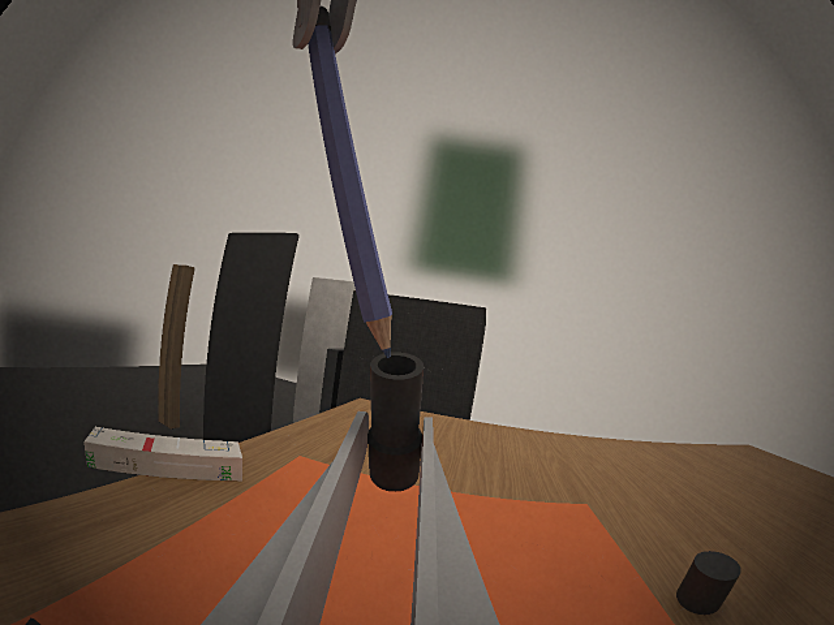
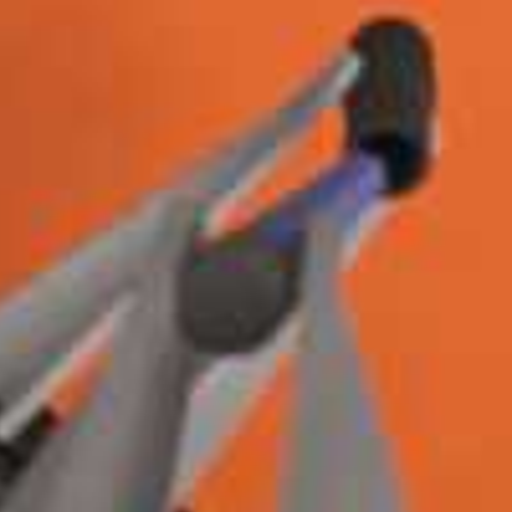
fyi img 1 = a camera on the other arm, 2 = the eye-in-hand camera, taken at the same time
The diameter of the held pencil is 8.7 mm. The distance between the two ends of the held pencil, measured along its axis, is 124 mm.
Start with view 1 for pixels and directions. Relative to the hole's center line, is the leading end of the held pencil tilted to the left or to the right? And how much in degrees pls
15.6° right

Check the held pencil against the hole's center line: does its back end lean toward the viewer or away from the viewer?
Away

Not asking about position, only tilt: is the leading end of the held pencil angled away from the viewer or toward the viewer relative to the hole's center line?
Toward

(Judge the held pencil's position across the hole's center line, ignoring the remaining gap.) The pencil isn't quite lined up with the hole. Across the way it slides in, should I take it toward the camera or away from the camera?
away
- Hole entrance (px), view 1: (397, 364)
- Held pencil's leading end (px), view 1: (388, 357)
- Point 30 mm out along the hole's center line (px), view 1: (401, 264)
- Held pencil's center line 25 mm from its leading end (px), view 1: (366, 271)
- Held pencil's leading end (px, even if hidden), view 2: (365, 171)
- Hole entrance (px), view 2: (386, 160)
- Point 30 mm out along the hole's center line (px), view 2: (384, 246)
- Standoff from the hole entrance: 3.7 mm
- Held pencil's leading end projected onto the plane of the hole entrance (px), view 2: (365, 162)
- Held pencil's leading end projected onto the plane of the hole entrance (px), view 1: (388, 369)

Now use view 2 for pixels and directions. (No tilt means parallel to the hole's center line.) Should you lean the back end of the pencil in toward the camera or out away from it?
away
